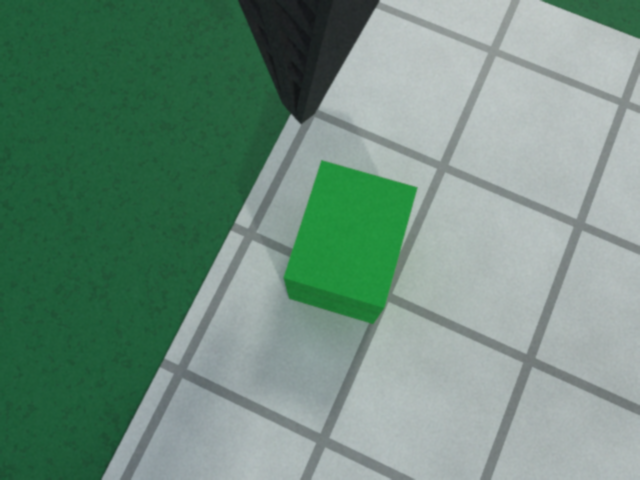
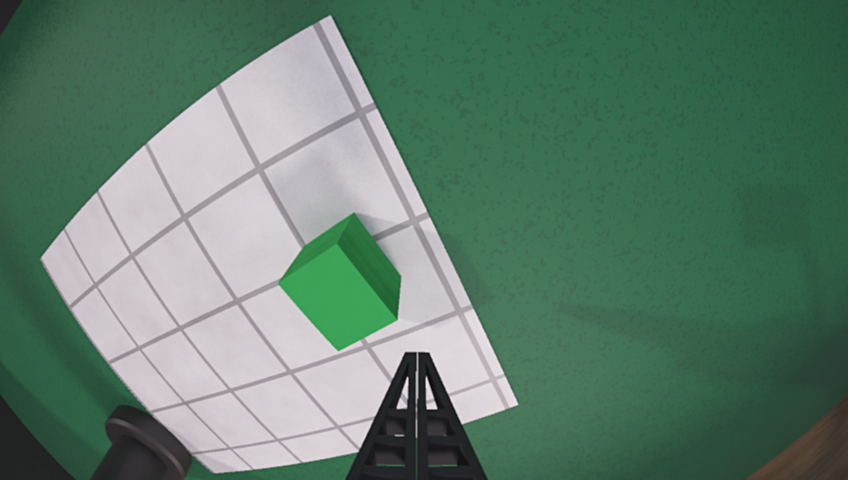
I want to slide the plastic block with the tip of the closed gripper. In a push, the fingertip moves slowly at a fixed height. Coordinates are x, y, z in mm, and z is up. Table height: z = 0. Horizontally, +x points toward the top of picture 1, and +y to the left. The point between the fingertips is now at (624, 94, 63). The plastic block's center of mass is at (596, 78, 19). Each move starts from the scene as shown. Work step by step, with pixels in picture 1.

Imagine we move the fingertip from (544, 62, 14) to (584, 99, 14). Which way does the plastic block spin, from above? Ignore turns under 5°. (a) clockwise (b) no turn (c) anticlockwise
Center of mass: (348, 247)
Path: (401, 407) to (286, 284)
Looking along the push, its line passes 23 mm left of the center of mass.
Pushing on the left turns it clockwise.
Answer: a

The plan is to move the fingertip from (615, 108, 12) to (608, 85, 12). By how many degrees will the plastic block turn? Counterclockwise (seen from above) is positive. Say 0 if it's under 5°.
Center of mass: (348, 247)
Path: (261, 199) to (329, 219)
Looking along the push, its line passes 10 mm left of the center of mass.
Pushing on the left turns it clockwise.
Answer: -26

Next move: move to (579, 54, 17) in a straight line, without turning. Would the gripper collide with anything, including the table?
Path of the gripper's tip: (298, 109) to (423, 297)
Height above the table: 63 mm to 17 mm
After 42 mm, a finger hits the plastic block at (357, 215).
Answer: Yes.

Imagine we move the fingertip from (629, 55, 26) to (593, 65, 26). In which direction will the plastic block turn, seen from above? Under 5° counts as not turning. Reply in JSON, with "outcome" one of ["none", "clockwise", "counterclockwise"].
Center of mass: (348, 247)
Path: (420, 145) to (390, 249)
Looking along the push, its line passes 13 mm left of the center of mass.
Pushing on the left turns it clockwise.
Answer: {"outcome": "clockwise"}

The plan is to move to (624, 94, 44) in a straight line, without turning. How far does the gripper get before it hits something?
Path of the gripper's tip: (298, 109) to (300, 138)
Height above the table: 63 mm to 44 mm
Nothing is in the way.
Answer: All the way

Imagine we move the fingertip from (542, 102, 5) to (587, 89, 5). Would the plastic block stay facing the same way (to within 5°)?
Center of mass: (348, 247)
Path: (277, 414) to (317, 282)
Looking along the push, its line passes 7 mm left of the center of mass.
Pushing on the left turns it clockwise.
Answer: No
